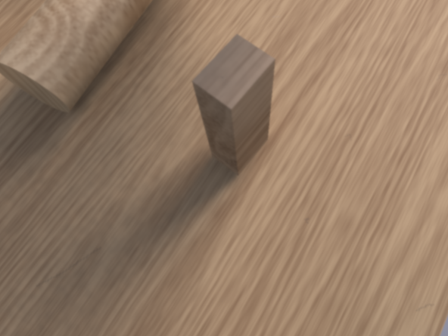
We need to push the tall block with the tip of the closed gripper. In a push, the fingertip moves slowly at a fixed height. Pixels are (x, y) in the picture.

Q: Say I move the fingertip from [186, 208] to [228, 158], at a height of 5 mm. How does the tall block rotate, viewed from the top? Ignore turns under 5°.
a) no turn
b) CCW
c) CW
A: a
